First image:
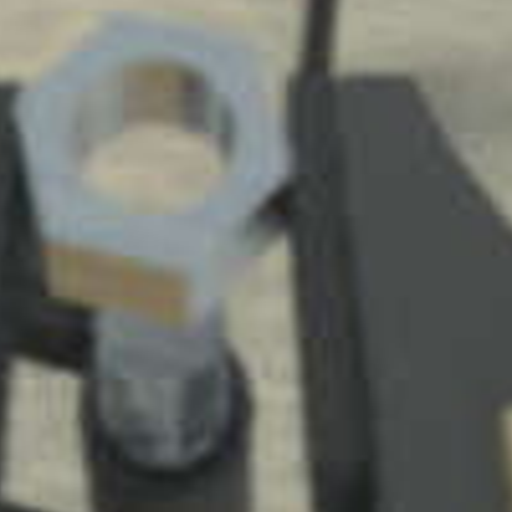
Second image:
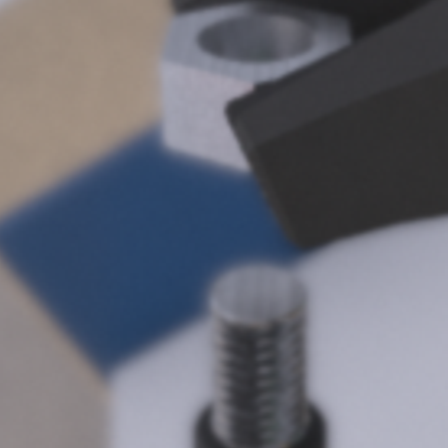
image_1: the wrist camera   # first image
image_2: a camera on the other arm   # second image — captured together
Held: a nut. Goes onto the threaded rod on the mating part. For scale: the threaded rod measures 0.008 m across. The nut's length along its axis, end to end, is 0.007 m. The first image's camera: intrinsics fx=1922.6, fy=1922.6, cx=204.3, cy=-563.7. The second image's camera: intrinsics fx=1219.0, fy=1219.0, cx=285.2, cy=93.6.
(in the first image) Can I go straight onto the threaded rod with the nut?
Yes. It's lined up and straight, so slide it straight on.
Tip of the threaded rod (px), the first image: (161, 312)
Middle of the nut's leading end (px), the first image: (155, 197)
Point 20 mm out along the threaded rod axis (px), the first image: (152, 142)
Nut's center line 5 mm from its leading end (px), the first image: (153, 151)
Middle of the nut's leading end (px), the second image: (258, 125)
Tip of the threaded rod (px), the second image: (258, 291)
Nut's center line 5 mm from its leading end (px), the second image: (257, 61)
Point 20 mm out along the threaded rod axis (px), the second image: (255, 52)
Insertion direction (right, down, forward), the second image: [0.00, 0.90, 0.44]
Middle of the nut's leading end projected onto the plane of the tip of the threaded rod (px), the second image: (260, 290)
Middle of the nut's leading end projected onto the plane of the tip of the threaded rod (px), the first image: (161, 314)
